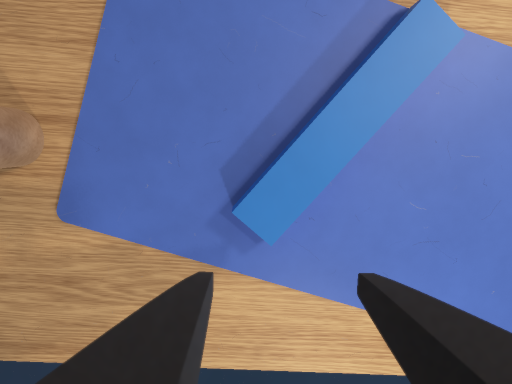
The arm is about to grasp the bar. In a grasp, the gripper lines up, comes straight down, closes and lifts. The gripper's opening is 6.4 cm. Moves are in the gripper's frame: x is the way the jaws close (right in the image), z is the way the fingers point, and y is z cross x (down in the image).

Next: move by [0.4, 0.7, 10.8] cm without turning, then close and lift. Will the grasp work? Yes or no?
No
